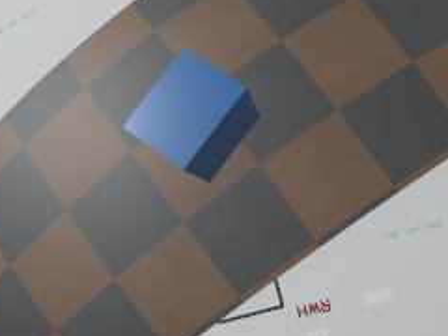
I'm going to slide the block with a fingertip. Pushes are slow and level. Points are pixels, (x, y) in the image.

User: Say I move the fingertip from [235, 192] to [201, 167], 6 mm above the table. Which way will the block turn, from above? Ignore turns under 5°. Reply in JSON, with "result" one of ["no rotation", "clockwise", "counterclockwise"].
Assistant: {"result": "clockwise"}
